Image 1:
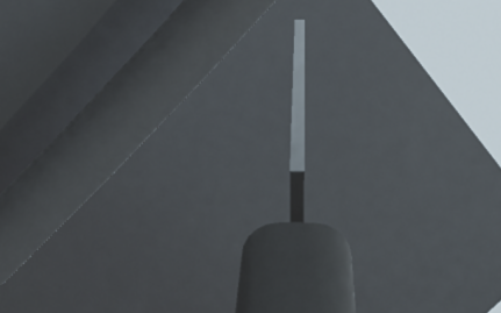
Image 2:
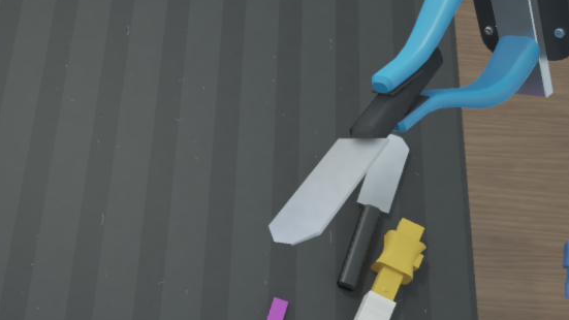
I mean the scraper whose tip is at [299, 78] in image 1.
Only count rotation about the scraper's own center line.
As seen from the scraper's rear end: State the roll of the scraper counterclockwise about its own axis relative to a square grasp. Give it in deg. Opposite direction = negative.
-2
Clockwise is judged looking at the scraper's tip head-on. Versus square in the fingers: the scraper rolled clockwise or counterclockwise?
counterclockwise
